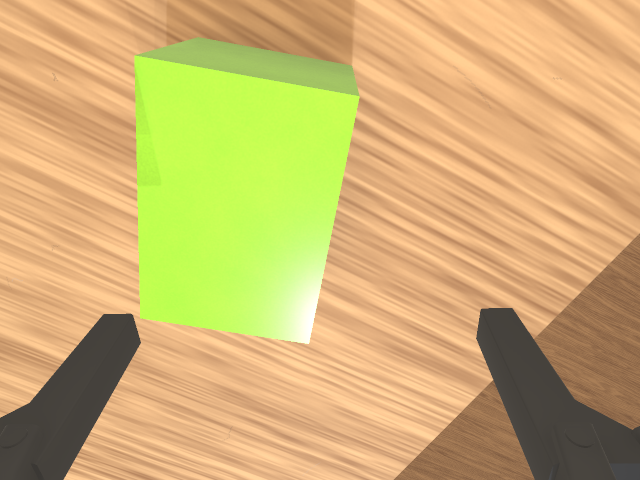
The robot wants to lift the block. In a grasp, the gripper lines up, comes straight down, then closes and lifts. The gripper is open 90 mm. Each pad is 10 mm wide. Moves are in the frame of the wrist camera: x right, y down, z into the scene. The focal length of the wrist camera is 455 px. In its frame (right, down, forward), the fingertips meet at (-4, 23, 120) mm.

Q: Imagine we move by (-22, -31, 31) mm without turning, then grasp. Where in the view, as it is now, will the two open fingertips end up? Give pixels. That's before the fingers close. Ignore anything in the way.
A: (108, 217) and (376, 211)

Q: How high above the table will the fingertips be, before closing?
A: 62 mm

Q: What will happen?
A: It's held firmly, and lifts cleanly.
